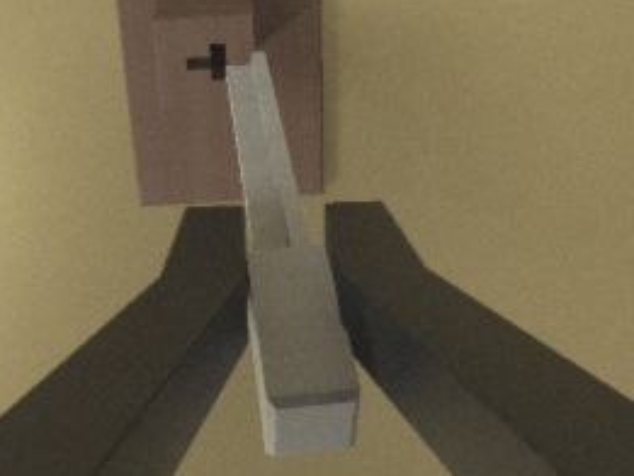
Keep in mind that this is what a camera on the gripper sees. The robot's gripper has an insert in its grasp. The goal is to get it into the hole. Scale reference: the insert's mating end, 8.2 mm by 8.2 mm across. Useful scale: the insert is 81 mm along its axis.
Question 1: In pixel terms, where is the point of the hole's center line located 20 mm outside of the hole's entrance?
(207, 103)
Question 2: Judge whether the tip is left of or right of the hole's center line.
right
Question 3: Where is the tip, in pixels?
(245, 68)
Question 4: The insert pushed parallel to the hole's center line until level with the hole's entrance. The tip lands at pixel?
(244, 58)
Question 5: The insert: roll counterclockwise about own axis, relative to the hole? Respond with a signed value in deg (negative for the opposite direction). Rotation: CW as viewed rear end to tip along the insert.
-1
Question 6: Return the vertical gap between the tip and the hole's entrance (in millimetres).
5.2 mm
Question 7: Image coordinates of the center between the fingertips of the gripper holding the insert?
(284, 237)
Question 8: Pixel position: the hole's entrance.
(206, 63)
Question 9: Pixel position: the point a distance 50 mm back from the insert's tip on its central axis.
(278, 241)
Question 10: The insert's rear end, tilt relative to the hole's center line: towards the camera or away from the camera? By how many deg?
away, 10°
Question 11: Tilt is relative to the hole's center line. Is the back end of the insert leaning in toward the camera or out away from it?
away
